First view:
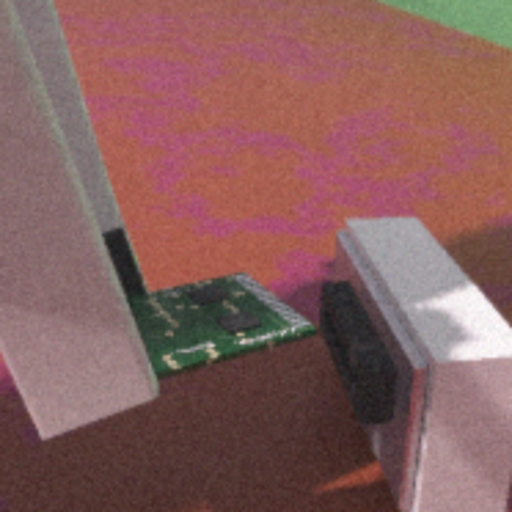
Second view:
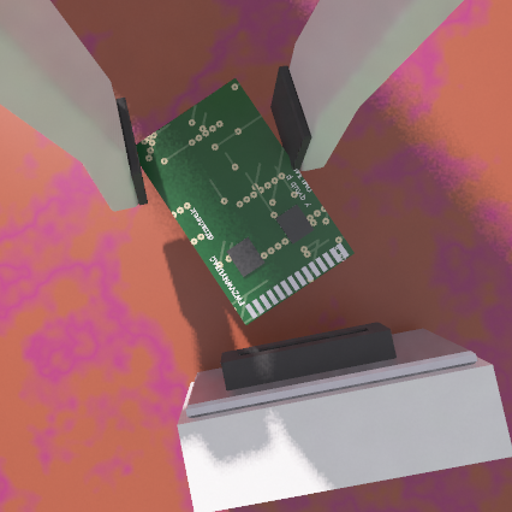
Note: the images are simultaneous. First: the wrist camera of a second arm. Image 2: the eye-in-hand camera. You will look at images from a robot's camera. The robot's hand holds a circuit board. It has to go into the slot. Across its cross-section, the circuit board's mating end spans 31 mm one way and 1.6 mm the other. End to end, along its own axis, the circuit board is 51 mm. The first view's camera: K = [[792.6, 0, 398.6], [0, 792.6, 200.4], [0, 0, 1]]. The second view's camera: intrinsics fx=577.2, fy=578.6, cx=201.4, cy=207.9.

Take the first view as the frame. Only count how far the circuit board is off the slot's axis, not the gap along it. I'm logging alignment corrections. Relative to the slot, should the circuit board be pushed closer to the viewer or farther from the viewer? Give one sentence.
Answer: It should be pushed farther from the viewer.
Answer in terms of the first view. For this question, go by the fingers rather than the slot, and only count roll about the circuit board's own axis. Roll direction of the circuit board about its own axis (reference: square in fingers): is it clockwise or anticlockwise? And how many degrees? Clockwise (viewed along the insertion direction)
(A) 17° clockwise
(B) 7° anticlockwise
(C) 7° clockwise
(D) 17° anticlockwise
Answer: C
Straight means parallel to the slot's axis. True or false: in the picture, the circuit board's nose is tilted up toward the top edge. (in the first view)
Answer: True
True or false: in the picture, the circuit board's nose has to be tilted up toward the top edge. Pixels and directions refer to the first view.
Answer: False
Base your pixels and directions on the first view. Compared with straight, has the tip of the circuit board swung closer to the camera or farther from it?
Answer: farther
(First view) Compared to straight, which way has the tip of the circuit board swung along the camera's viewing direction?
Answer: Away from the camera
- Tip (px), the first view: [279, 301]
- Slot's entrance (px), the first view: [339, 347]
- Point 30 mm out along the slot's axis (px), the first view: [208, 358]
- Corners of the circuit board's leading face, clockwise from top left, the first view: [244, 271], [318, 328], [317, 334], [244, 277]
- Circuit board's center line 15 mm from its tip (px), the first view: [218, 316]
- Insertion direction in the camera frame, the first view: [0.95, -0.02, 0.31]
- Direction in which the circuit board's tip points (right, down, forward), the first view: [0.77, -0.13, 0.63]
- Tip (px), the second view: [300, 289]
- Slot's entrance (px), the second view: [302, 341]
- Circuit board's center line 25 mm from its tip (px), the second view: [241, 202]
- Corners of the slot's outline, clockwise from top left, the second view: [239, 352], [363, 328], [367, 330], [239, 355]
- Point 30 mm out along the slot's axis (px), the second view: [277, 227]
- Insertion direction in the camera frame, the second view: [0.20, 0.98, -0.07]
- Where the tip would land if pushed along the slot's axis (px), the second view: [313, 350]
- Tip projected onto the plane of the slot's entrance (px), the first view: [342, 297]
